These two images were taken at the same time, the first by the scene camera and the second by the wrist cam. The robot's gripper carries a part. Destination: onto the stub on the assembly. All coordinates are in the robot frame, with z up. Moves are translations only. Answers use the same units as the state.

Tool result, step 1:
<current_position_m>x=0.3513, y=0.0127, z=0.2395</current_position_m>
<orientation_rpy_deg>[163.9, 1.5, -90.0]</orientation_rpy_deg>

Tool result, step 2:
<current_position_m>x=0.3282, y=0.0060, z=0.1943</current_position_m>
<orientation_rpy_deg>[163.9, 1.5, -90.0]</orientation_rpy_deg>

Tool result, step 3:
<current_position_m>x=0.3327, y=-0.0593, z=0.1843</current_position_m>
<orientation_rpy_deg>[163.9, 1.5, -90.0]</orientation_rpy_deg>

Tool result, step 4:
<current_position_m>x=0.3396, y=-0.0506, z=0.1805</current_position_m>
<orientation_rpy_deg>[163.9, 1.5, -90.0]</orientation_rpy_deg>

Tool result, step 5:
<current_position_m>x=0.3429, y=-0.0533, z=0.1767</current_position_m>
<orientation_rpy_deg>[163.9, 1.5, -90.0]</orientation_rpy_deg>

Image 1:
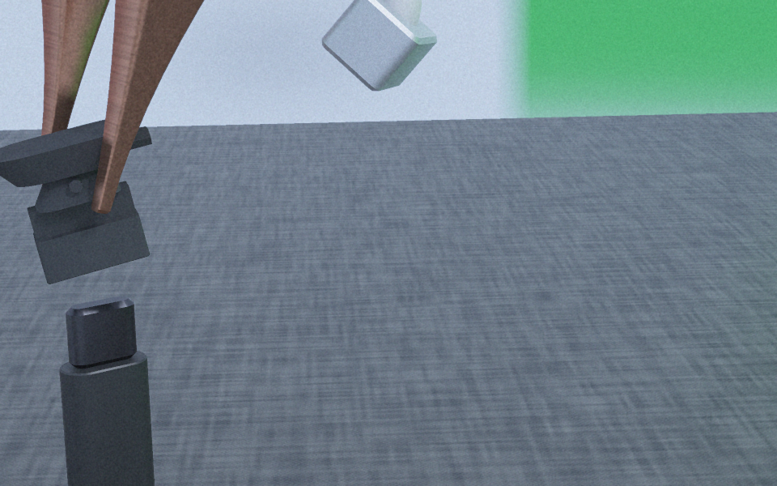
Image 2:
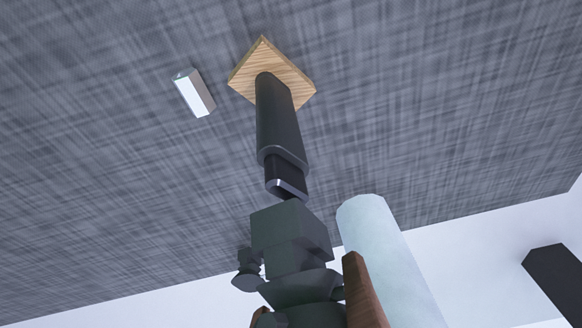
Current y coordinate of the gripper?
-0.0533 m
